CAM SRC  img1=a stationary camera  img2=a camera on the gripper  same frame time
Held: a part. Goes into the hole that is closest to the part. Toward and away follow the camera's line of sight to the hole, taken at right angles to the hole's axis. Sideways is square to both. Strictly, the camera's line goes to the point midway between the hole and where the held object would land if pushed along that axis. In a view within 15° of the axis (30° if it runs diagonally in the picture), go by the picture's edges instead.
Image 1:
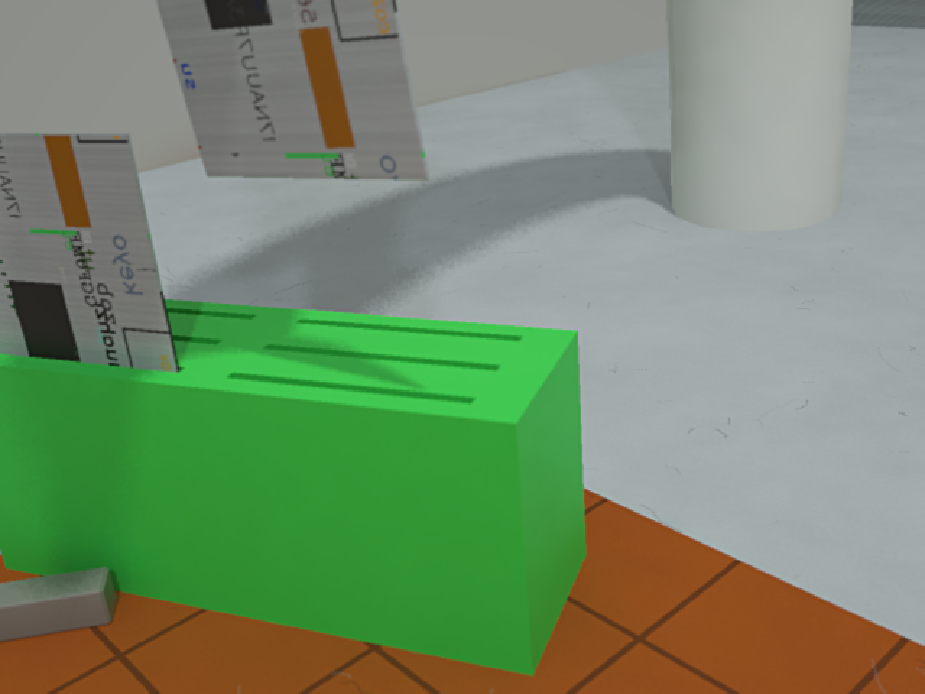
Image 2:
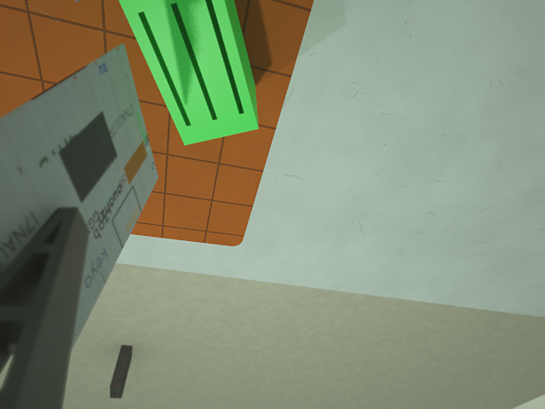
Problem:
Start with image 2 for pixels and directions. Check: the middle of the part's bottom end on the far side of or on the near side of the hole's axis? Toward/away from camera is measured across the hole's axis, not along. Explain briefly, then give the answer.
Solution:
Image 2: tip at (142, 119), hole at (167, 75)
Image 1: tip at (309, 177), hole at (345, 387)
Let g be the gap along the axis, d the offset away from image 2's camera, and s the offset to the right in image 2
s ≈ -1.5 mm
In image 2 it looks 19.2 mm out along the axis: 0.4 g + 0.92 d + 0.01 s = 19.2
In image 1 it looks 39.1 mm out along the axis: 0.9 g - 0.42 d + 0.1 s = 39.1
Solving: g = 44.4 mm, d = 1.6 mm
Final answer: Far side

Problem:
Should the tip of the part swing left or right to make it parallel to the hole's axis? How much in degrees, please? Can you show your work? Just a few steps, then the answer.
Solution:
Tip at (142, 119)
50 mm back along its center line: (83, 195)
If it were straight, that would be at (101, 204)
The difference has a component of 19.5 px left
At about 4.14 px/mm, that's 19.5 / 4.14 = 4.7 mm
Its rear end leans asin(4.7 / 50) = 5° that way, so its tip points right
Final answer: 5 deg left

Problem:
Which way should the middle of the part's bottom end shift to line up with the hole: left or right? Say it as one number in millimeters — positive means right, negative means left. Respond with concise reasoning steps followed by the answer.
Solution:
Tip at (142, 119), hole at (167, 75)
Gap along the axis ≈ 44.3 mm
Pushed straight in, it lands at (163, 76)
Its miss has a component of 3.4 px left
Scale that way ≈ 2.26 px/mm
Offset = 3.4 / 2.26 = 1.5 mm
Final answer: 1.5

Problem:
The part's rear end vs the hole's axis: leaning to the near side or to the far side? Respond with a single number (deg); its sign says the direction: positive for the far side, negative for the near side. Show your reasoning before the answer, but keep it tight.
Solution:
If it were straight, the part would be seen about 31° from end-on
It's seen about 31° from end-on
Its rear end leans 31 - 31 = 0°
Final answer: 0

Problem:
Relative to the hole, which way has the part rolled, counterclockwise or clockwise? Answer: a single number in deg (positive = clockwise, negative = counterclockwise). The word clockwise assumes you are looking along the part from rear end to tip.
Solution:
12
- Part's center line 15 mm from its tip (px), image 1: (290, 97)
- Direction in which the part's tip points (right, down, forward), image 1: [0.17, 0.89, 0.42]
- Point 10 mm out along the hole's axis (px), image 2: (163, 83)
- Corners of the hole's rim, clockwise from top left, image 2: (137, 12), (143, 11), (191, 125), (186, 126)
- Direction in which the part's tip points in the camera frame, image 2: [0.00, -0.61, 0.79]
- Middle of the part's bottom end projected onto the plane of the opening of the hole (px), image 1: (340, 392)
